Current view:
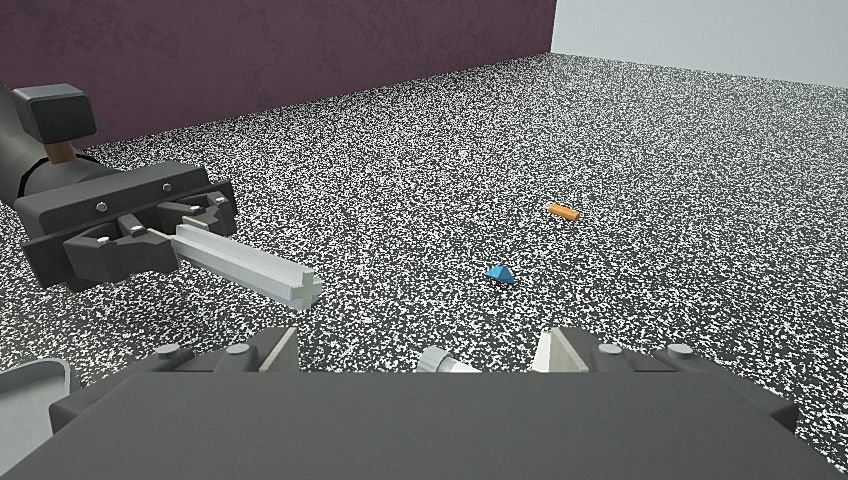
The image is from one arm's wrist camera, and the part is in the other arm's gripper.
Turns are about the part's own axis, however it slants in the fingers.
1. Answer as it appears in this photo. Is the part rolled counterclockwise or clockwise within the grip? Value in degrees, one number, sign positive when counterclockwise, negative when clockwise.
-19
